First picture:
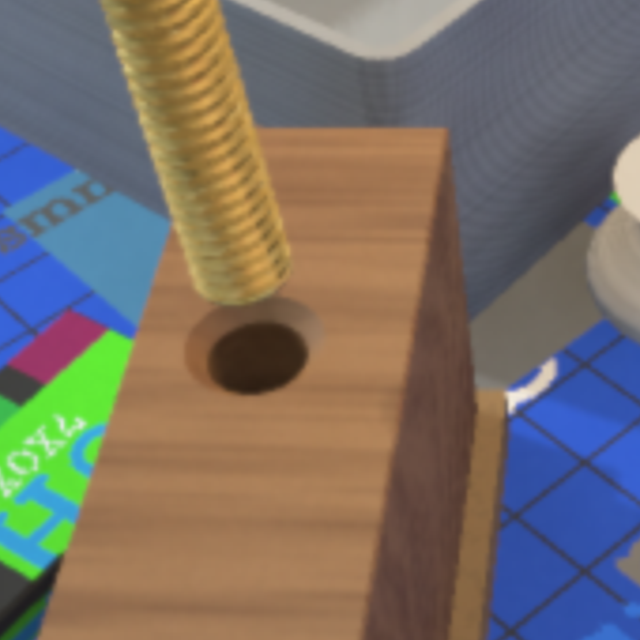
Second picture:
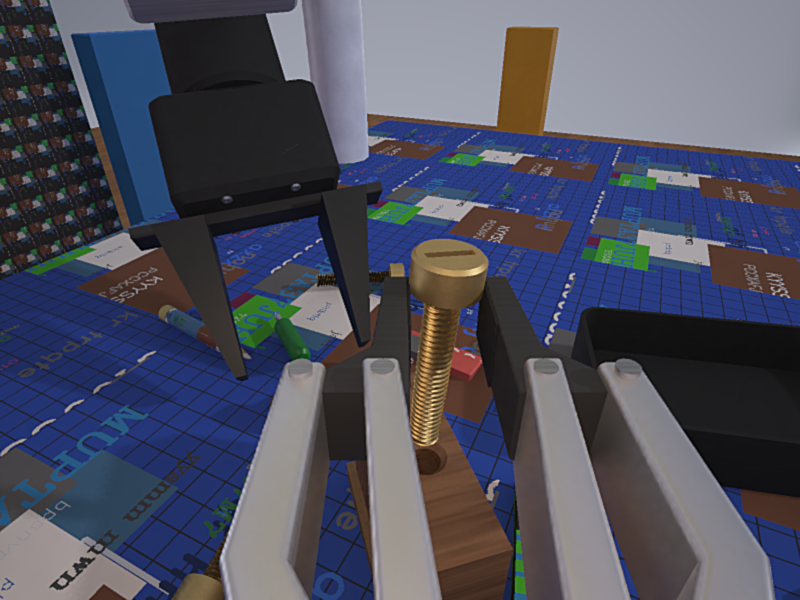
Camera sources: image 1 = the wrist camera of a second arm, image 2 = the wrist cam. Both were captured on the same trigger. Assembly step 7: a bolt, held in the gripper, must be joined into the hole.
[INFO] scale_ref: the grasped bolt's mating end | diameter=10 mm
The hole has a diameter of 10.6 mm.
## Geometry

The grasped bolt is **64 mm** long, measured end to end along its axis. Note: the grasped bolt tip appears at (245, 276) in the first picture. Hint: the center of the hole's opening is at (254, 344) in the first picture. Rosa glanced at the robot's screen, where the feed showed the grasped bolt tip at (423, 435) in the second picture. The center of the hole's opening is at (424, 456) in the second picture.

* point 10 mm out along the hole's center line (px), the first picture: (238, 273)
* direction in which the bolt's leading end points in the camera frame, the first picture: [0.14, 0.72, 0.68]
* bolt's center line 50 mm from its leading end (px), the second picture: (443, 300)
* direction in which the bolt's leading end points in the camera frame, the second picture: [-0.08, 0.84, 0.53]
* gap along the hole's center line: 9.9 mm
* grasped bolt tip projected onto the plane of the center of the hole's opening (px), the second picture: (422, 456)
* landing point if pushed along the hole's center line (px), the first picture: (260, 346)
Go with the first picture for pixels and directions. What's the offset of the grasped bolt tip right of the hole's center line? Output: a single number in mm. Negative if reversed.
0.6
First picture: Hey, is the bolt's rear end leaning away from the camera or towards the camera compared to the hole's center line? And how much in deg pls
away, 3 degrees
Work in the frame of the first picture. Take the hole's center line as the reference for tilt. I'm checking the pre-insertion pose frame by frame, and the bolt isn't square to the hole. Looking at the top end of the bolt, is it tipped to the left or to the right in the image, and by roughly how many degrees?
To the left, about 4°
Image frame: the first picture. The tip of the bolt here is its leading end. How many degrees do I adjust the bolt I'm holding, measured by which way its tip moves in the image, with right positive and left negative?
-4°
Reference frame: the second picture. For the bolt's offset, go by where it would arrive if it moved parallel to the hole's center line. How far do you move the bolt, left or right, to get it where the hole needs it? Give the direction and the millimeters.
0.8 mm right
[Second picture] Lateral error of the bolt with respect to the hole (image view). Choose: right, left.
Left
